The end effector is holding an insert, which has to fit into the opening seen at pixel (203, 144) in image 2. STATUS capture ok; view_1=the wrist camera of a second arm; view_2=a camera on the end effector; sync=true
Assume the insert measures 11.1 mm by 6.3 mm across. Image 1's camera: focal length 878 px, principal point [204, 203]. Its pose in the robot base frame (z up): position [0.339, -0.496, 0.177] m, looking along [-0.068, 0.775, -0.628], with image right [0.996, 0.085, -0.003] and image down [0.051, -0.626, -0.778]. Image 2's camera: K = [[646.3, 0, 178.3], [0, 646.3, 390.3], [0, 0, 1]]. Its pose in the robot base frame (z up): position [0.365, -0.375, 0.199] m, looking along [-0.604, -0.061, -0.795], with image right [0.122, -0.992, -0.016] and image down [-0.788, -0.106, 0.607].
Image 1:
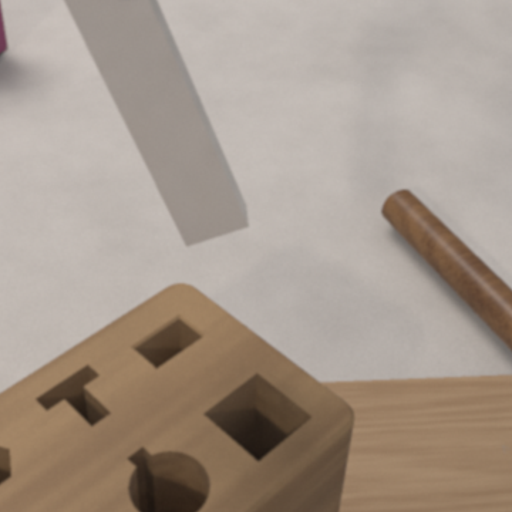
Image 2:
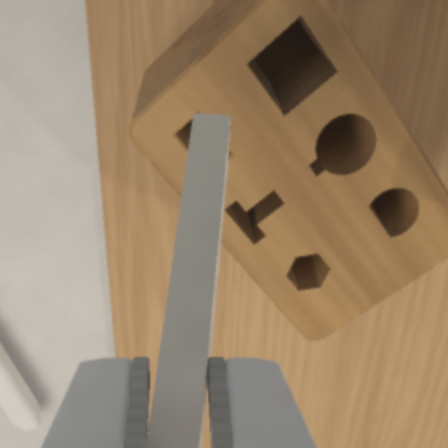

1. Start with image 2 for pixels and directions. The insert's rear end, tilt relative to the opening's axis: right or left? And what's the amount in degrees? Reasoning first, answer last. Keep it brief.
Tip at [211, 142]
50 mm back along its center line: [184, 377]
If it were straight, that would be at [221, 272]
The difference has a component of 34.1 px left
At about 7.93 px/mm, that's 34.1 / 7.93 = 4.3 mm
Its rear end leans asin(4.3 / 50) = 5° that way, so its tip points right
=> left, 5°
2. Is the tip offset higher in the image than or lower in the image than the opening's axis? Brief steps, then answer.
Tip at [211, 142], opening at [203, 144]
Gap along the axis ≈ 29.0 mm
Pushed straight in, it lands at [208, 101]
Its miss has a component of 43.5 px toward the top of the picture
Scale that way ≈ 4.82 px/mm
Offset = 43.5 / 4.82 = 9.0 mm
=> higher
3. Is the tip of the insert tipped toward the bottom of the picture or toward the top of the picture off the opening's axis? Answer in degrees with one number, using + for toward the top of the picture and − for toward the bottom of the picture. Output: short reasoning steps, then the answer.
Tip at [211, 142]
50 mm back along its center line: [184, 377]
If it were straight, that would be at [221, 272]
The difference has a component of 119.5 px toward the bottom of the picture
At about 6.76 px/mm, that's 119.5 / 6.76 = 17.7 mm
Its rear end leans asin(17.7 / 50) = 21° that way, so its tip points toward the top of the picture
=> 21
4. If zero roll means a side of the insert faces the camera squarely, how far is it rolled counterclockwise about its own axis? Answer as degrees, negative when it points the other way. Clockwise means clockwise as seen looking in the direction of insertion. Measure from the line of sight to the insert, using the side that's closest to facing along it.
4
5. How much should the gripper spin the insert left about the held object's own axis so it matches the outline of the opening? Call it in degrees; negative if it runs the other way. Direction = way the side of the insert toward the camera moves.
41
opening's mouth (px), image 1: [168, 341]
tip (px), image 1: [216, 226]
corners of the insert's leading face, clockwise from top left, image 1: [186, 225], [246, 205], [248, 226], [186, 247]
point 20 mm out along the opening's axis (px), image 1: [165, 263]
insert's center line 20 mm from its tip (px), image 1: [172, 129]
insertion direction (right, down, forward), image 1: [0.00, 0.78, 0.63]
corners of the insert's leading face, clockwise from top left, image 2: [193, 113], [230, 115], [227, 168], [193, 167]
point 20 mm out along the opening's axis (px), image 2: [205, 175]
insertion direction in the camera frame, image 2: [0.02, -0.61, 0.79]
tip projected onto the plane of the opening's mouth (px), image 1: [215, 342]
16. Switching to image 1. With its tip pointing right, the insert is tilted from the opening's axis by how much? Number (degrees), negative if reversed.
21
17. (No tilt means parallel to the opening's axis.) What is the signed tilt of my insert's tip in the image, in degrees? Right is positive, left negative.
21°
